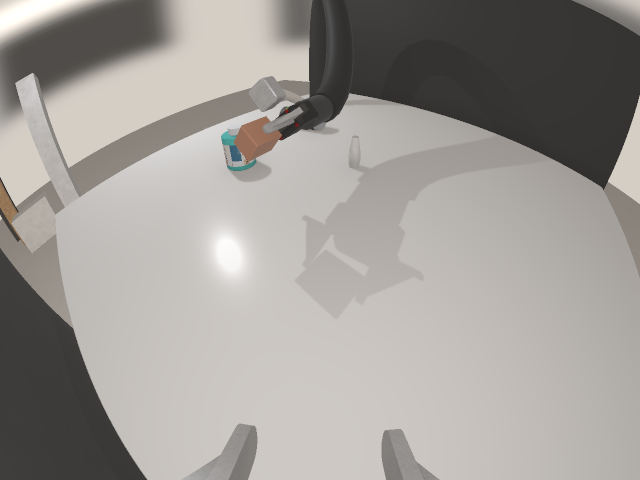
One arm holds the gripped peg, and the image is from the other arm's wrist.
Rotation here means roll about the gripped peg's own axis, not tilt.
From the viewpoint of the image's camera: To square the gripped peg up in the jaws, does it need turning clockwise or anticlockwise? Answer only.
Clockwise
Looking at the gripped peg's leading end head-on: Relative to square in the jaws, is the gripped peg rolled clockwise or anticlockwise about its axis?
Anticlockwise
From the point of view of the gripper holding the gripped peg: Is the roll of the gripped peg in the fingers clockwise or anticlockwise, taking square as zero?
Clockwise
